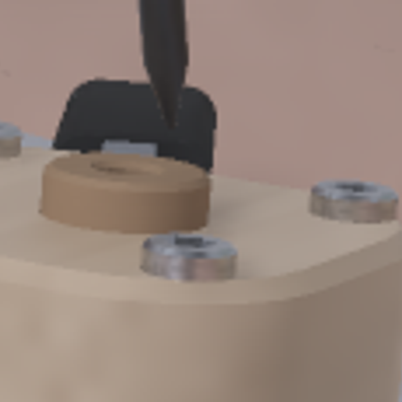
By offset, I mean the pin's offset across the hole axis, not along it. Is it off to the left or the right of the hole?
right
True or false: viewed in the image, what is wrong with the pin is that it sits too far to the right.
True
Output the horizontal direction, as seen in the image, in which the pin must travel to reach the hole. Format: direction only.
left
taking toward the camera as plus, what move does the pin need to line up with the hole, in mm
+2.3 mm
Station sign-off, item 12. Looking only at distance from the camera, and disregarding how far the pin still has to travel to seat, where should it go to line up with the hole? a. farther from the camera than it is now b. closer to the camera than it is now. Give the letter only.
b
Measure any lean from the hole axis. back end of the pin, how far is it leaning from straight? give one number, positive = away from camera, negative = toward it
-7°
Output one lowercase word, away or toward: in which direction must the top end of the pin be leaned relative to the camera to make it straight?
away
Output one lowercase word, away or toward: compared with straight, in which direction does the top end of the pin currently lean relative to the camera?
toward
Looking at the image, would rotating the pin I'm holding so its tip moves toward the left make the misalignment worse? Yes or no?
No
